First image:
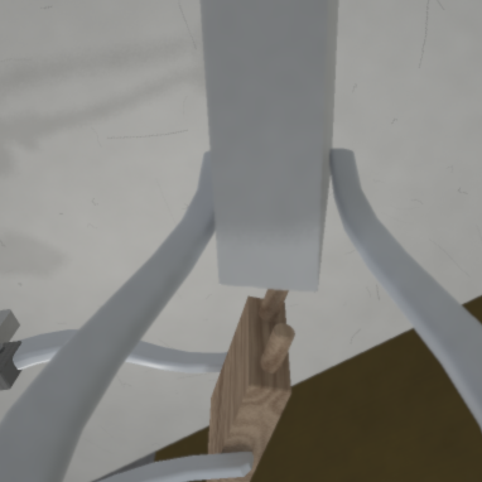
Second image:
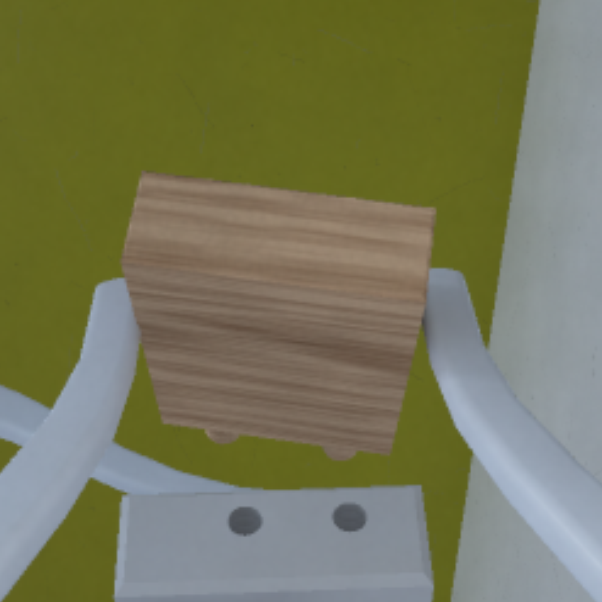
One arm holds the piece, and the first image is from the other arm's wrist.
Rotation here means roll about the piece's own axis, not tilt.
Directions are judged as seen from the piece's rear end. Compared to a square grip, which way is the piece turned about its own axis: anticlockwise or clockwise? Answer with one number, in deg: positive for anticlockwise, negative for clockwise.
-10
